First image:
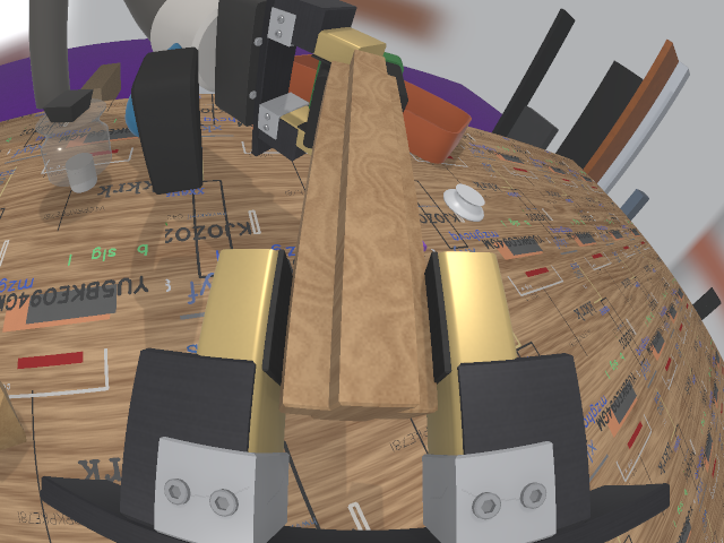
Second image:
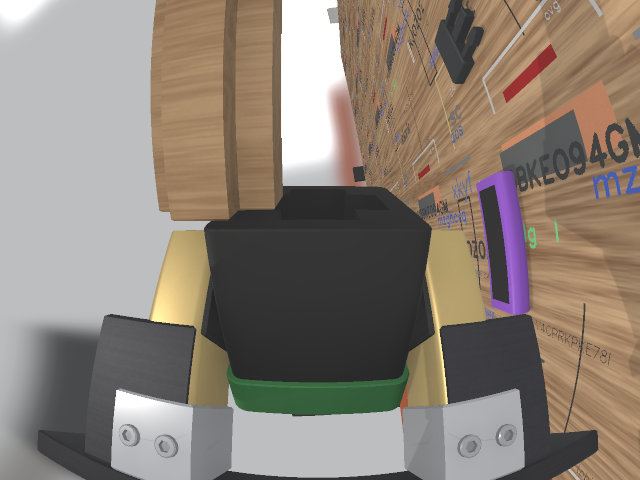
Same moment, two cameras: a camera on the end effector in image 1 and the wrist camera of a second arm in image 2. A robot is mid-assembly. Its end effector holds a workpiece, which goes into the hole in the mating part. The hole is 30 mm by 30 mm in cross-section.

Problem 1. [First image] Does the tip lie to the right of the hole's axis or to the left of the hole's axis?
right

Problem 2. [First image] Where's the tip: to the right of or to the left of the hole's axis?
right

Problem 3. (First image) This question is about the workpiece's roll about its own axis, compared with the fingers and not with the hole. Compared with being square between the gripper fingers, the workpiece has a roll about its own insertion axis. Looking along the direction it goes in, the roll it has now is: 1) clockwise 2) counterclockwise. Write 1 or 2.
1

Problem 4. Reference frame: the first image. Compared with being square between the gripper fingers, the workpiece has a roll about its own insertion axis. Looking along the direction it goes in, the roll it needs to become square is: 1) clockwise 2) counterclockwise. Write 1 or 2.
2

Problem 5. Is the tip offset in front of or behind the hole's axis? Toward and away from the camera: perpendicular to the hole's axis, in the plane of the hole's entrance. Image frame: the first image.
in front

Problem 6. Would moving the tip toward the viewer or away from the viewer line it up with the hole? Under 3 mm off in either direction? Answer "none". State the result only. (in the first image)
away
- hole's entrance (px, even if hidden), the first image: [352, 122]
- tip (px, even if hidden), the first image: [360, 80]
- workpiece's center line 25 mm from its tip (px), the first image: [359, 108]
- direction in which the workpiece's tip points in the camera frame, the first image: [0.01, -0.85, 0.53]
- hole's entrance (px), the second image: [317, 201]
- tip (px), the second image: [222, 204]
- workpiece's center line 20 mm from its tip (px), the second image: [217, 117]
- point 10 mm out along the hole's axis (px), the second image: [317, 157]
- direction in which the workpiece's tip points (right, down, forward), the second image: [0.00, 0.94, 0.35]
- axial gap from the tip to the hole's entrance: 0.2 mm
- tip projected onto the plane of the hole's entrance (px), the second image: [222, 204]
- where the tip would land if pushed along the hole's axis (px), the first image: [360, 80]
